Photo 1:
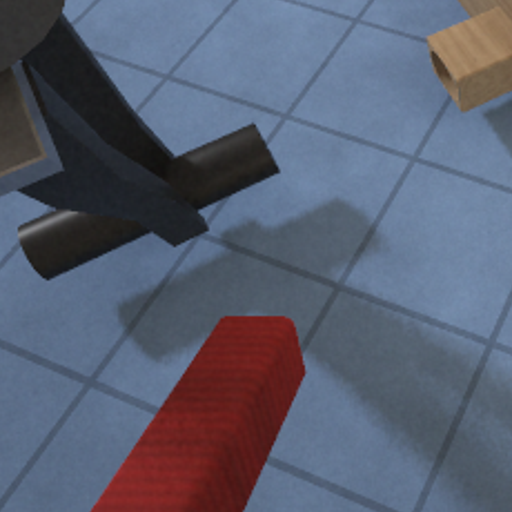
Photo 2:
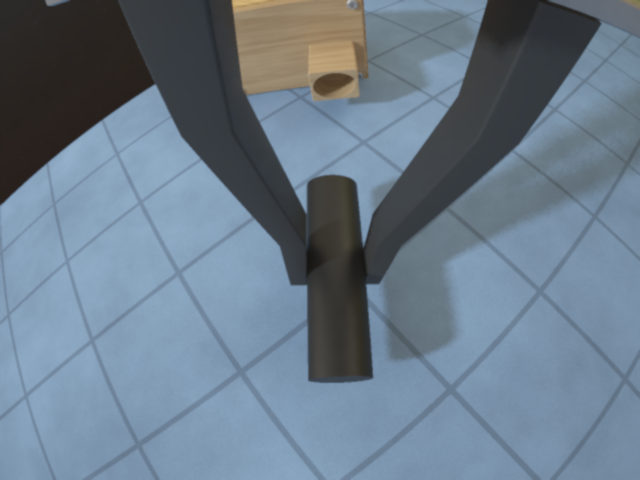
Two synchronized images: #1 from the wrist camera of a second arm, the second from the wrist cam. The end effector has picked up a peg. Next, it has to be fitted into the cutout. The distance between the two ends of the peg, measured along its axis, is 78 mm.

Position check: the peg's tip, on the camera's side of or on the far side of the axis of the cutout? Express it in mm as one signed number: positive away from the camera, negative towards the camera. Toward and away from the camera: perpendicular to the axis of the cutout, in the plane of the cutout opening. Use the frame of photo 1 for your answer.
3.2
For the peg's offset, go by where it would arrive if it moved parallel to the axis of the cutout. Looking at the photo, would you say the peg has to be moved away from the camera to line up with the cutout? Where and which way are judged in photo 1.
No
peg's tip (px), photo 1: (267, 147)
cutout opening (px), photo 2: (334, 85)
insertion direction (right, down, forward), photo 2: [-0.01, -0.86, 0.50]
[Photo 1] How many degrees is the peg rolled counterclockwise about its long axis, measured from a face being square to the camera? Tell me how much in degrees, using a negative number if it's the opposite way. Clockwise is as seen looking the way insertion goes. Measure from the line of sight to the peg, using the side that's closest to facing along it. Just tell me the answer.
32
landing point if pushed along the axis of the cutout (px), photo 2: (328, 87)
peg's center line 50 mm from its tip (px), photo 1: (124, 212)
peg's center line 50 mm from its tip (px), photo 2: (337, 299)
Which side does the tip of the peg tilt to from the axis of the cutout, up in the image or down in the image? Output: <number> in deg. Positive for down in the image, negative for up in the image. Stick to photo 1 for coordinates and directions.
-1
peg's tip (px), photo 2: (331, 186)
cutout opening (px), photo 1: (444, 75)
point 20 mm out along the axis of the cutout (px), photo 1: (396, 96)
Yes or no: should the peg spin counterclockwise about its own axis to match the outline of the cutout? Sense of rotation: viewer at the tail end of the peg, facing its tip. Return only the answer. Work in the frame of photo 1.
yes
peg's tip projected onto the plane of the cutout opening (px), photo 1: (440, 71)
